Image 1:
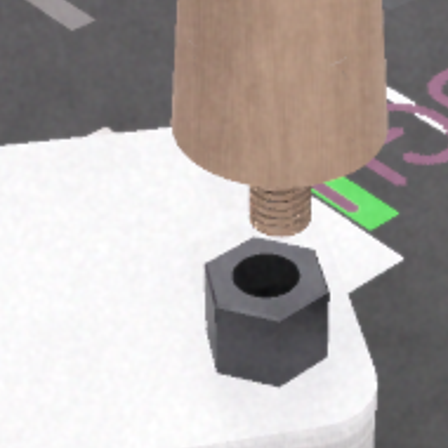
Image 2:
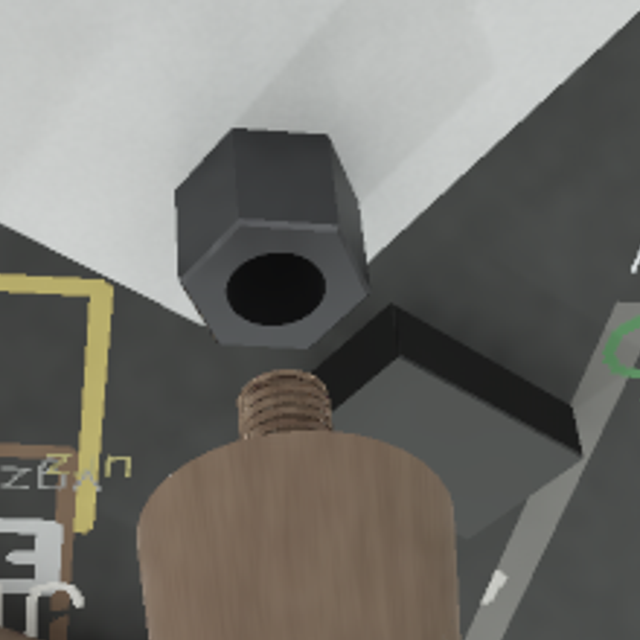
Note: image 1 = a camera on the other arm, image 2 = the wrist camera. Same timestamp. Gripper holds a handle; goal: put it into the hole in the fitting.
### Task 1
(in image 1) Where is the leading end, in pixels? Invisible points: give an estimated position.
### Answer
(280,219)
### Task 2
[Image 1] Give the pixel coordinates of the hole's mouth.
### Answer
(266,275)
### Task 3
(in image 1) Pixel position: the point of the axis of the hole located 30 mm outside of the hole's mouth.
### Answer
(264,80)
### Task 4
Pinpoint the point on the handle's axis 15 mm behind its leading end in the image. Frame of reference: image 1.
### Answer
(280,119)
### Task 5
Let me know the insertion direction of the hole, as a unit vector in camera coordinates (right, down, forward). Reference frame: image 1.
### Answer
[-0.05, 0.77, 0.64]
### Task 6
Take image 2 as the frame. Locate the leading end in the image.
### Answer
(283,398)
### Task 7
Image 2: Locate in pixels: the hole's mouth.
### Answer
(275,290)
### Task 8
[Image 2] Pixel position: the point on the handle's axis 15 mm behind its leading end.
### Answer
(295,539)
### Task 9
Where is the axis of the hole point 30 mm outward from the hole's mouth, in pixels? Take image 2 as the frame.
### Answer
(300,566)
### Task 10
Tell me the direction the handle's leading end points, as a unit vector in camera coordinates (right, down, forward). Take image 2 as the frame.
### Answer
[-0.04, -0.83, 0.55]
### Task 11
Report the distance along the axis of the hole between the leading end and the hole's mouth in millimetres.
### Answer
10.6 mm
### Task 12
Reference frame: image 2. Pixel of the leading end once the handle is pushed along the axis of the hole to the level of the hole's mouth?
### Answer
(275,309)
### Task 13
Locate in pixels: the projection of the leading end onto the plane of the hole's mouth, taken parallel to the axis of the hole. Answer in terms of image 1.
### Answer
(280,283)
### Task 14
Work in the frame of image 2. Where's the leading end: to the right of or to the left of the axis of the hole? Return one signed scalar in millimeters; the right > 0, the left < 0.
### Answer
-0.2
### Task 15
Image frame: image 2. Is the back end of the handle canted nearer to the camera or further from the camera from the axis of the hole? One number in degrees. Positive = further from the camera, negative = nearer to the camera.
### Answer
0
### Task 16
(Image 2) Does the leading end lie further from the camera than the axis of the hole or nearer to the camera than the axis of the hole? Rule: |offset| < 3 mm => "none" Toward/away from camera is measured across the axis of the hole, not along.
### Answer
none
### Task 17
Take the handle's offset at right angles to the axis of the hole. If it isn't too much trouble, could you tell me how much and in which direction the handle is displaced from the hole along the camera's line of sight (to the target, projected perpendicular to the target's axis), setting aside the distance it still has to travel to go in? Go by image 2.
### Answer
2.4 mm away from the camera
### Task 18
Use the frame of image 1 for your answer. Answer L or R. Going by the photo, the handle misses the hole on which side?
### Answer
R
